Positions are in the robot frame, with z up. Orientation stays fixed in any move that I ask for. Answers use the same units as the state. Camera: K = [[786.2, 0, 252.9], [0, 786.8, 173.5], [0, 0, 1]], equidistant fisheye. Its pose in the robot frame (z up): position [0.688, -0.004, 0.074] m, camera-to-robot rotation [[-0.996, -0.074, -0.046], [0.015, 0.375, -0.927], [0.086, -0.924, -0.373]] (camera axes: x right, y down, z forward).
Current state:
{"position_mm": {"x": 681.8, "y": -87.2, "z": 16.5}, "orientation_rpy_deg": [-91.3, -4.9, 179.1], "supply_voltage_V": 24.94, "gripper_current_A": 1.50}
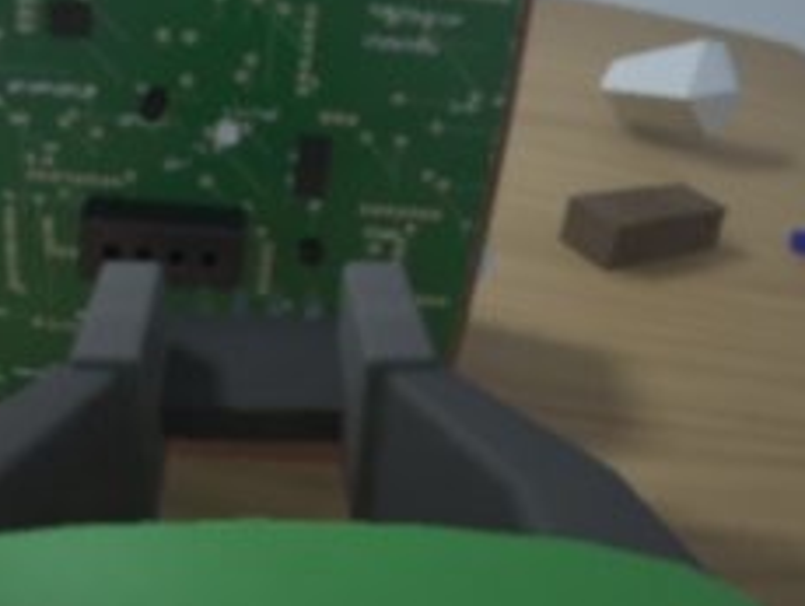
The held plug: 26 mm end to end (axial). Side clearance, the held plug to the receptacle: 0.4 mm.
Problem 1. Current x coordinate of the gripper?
681.8

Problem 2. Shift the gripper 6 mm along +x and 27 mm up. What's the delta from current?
{"x": 6.0, "y": 0.0, "z": 27.0}

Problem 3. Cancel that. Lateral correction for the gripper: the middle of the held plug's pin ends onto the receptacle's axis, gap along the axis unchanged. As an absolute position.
{"x": 696.9, "y": -87.5, "z": 15.1}
